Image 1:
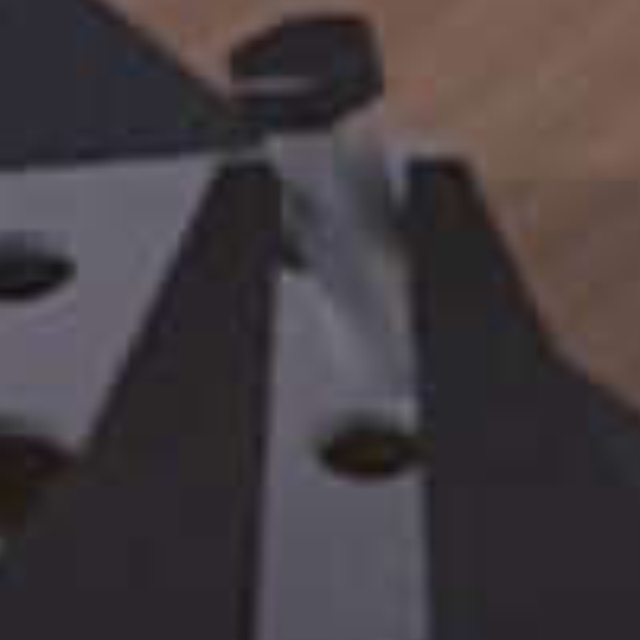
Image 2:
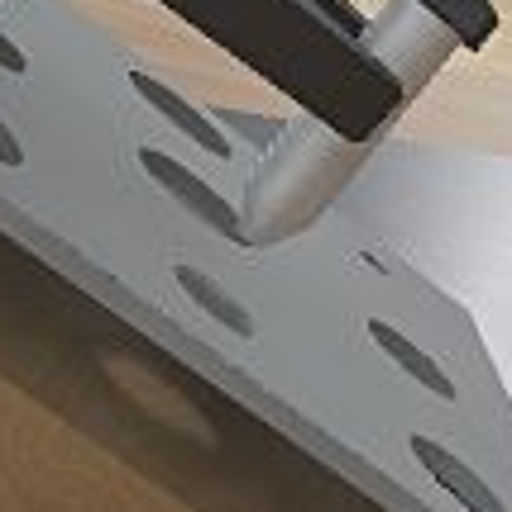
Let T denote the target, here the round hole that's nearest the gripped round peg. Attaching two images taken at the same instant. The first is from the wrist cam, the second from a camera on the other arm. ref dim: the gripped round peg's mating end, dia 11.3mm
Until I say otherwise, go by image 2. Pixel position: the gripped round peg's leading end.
(247, 240)

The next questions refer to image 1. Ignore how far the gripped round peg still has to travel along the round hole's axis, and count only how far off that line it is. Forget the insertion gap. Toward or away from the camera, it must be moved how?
Away from the camera

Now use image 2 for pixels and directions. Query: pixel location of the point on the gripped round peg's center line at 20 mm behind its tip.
(340, 125)

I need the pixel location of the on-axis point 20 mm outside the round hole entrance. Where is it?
(312, 194)

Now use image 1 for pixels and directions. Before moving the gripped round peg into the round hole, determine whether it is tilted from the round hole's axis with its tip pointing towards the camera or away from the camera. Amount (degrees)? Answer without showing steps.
0°

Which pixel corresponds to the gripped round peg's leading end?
(399, 388)

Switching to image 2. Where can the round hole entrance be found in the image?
(217, 302)

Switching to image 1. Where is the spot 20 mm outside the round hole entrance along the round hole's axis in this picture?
(365, 305)

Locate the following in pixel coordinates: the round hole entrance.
(372, 438)

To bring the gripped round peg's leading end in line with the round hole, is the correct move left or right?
Left

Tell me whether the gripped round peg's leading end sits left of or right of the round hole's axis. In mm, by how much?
3 mm right

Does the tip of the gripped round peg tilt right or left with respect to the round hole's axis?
Right

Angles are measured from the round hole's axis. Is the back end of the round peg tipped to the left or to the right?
left

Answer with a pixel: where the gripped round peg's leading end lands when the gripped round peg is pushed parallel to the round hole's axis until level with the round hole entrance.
(401, 453)

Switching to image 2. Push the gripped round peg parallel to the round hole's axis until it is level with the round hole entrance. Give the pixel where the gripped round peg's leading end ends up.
(199, 295)

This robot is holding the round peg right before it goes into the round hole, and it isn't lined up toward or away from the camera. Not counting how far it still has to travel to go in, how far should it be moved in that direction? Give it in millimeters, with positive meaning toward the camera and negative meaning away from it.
-4 mm

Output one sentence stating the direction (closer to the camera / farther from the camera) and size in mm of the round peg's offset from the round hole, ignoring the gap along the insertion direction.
The round peg is 4 mm closer to the camera.
